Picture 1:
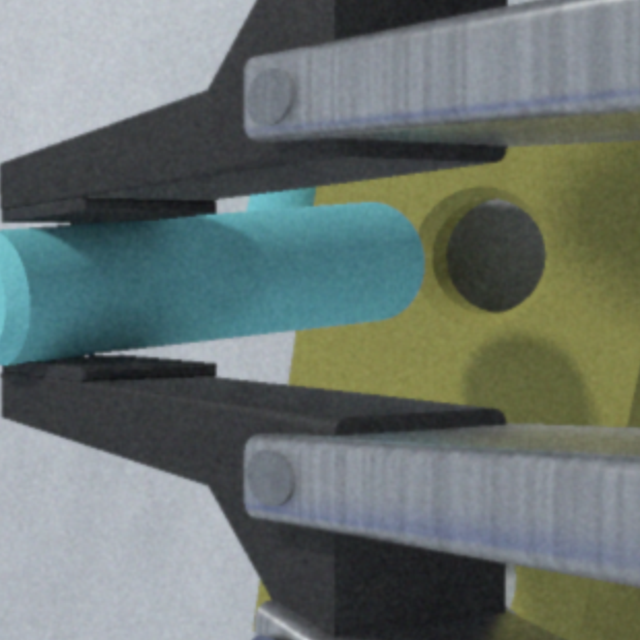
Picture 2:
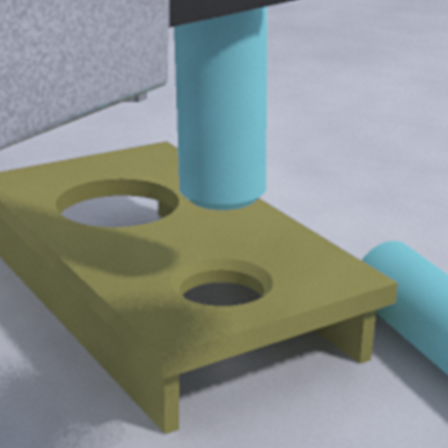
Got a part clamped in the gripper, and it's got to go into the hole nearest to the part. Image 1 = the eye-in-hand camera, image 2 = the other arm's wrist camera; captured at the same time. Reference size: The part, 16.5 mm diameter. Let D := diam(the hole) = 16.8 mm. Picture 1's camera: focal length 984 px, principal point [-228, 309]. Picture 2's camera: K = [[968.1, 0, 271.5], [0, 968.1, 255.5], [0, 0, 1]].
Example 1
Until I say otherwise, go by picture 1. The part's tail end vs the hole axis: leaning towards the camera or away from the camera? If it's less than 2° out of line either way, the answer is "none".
none
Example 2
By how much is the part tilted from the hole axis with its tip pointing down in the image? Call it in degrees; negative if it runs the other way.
-3
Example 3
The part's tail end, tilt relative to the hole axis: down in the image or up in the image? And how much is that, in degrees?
down, 3°
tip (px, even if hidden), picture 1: [381, 260]
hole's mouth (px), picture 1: [476, 257]
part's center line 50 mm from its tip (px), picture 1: [70, 290]
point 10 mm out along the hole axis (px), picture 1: [424, 259]
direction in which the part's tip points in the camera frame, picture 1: [0.95, -0.09, 0.28]
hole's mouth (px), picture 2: [222, 281]
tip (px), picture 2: [223, 198]
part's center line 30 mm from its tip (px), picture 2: [220, 40]
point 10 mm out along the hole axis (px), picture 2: [222, 235]
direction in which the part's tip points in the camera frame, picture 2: [-0.01, 0.91, 0.41]
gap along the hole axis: 17.9 mm
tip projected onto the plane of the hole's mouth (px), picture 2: [221, 281]
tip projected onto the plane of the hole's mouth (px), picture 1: [476, 257]
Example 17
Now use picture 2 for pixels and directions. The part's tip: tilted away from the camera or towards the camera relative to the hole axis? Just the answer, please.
towards
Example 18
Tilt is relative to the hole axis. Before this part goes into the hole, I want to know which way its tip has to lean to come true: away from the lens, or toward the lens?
Away from the lens
